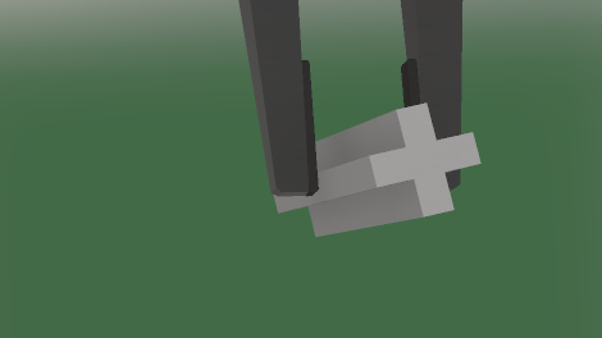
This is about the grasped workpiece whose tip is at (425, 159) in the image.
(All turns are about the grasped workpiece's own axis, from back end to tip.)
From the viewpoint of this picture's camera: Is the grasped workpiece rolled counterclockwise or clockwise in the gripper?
Counterclockwise

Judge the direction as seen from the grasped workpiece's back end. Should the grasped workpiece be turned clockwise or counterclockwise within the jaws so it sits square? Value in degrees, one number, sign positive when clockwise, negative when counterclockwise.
-11.6

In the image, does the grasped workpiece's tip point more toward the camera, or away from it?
Toward

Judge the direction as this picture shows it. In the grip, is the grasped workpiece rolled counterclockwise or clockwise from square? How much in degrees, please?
Counterclockwise, 11.6 deg
